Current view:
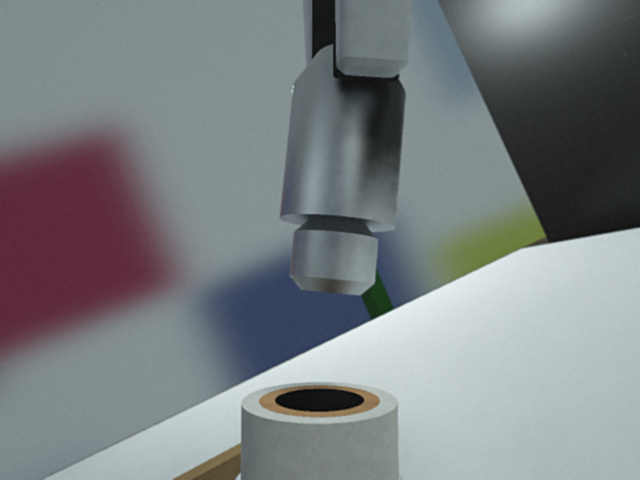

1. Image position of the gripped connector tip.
[330, 292]
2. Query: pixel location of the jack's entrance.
[319, 399]
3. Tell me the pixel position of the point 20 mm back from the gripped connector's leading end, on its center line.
[339, 194]
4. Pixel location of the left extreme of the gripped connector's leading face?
[301, 289]
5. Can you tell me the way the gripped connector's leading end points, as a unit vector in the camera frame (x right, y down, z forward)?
[-0.09, 0.99, -0.09]
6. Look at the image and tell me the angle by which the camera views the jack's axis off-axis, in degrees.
76
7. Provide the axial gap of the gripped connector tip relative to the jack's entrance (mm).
21
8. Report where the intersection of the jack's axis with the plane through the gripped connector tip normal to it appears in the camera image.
[319, 292]
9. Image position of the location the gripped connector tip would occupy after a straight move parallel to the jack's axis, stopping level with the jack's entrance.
[331, 396]
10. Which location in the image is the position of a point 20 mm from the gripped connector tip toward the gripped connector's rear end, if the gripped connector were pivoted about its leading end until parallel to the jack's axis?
[330, 194]
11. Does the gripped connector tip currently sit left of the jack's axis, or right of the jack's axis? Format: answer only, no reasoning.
Right
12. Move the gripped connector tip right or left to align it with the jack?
Left
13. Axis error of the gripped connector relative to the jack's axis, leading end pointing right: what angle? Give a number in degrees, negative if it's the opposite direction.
-6
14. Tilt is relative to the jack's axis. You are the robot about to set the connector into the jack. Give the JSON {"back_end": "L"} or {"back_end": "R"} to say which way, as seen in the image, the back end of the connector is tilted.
{"back_end": "R"}
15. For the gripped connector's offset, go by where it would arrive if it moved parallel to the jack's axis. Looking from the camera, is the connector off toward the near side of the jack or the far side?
Far side
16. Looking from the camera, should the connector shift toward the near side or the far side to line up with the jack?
Near side
